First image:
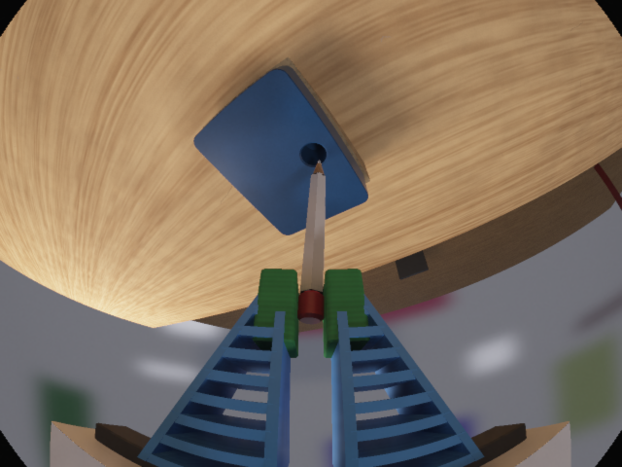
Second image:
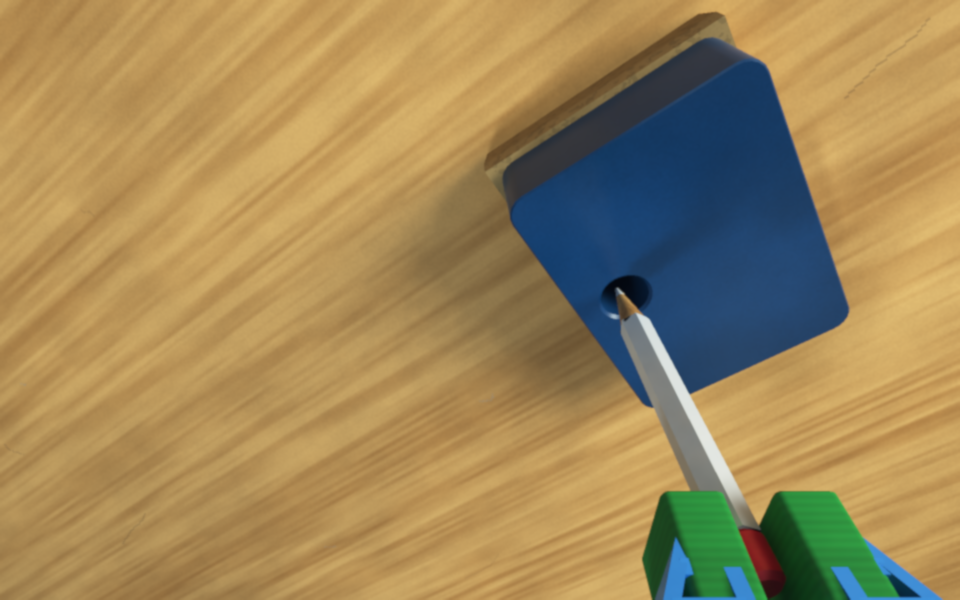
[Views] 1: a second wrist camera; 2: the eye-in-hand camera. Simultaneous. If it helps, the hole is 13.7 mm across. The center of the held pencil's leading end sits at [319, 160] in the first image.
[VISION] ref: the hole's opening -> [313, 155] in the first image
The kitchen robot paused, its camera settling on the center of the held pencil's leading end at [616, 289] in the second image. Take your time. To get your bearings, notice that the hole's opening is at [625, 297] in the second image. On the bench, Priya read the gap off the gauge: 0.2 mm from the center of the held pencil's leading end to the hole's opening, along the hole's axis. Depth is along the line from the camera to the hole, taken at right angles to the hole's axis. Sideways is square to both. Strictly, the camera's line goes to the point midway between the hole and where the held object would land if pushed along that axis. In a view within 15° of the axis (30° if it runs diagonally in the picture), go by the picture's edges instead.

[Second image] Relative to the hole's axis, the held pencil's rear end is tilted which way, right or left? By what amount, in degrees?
Right, 1 degree
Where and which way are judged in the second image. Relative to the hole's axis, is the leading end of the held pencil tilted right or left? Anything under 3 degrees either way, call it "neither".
neither
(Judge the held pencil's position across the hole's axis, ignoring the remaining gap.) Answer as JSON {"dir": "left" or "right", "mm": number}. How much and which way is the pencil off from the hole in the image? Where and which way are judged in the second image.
{"dir": "left", "mm": 1.2}
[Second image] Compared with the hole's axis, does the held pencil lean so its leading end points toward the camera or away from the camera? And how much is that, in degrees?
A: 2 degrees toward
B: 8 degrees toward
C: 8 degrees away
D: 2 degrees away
D
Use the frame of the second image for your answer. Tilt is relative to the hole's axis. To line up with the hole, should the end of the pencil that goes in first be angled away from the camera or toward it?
toward
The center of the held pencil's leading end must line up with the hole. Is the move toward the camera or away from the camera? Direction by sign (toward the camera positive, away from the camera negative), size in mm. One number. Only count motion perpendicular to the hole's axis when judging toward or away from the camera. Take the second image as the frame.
-4.2
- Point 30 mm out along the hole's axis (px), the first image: [310, 186]
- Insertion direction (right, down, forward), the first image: [0.06, -0.72, 0.70]
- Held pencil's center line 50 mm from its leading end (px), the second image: [679, 419]
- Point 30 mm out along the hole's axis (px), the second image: [658, 370]
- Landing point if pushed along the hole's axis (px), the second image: [616, 288]
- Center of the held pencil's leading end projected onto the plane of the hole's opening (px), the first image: [319, 160]
